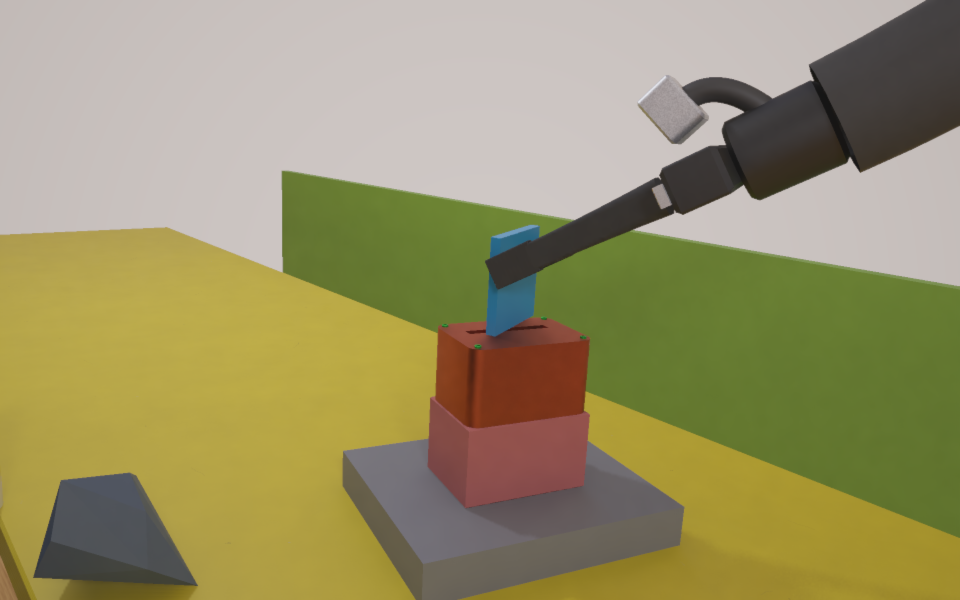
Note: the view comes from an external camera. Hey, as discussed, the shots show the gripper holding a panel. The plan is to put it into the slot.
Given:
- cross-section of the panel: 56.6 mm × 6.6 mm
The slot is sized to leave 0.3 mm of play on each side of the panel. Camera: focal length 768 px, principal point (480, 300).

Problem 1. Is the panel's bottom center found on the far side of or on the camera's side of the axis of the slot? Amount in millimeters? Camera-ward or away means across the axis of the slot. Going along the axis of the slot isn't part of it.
Unclear from this view: probably between 1 mm to the camera's side and 10 mm to the far side. A closer look or another angle would help.

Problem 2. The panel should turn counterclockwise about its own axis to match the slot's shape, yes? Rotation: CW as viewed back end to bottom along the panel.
No

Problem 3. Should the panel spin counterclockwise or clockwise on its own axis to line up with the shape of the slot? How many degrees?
36° clockwise

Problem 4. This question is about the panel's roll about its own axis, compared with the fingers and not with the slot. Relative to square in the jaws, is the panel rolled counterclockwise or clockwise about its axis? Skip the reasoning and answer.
Clockwise

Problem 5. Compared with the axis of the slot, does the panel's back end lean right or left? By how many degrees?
0°

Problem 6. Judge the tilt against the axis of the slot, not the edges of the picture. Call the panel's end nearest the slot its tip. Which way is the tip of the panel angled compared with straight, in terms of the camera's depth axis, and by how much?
Away from the camera, 3°

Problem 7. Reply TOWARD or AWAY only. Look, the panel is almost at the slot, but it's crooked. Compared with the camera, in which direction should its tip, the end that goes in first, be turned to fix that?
TOWARD
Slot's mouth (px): (507, 329)
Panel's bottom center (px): (510, 324)
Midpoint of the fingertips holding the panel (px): (511, 266)
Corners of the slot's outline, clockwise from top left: (465, 331), (543, 325), (548, 327), (469, 334)
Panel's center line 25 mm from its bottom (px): (513, 287)
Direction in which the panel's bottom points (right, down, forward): [-0.05, 0.96, 0.27]
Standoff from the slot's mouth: 1 mm
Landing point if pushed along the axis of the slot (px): (510, 326)
